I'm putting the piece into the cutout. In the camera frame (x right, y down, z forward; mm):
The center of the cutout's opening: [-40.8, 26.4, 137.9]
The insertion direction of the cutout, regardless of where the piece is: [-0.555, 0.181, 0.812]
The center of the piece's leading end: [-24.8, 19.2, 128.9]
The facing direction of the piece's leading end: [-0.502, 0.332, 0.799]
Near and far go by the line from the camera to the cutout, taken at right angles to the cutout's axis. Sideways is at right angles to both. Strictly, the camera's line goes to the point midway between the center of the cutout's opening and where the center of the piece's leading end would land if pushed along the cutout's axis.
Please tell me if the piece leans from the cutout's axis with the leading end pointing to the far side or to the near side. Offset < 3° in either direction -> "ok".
ok
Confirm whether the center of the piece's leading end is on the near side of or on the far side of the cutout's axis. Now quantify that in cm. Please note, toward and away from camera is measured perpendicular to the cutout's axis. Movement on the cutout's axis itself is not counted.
0.82 cm to the far side
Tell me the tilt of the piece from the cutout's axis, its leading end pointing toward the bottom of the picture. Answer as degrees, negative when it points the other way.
9
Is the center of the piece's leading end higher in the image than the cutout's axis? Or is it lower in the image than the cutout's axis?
Higher
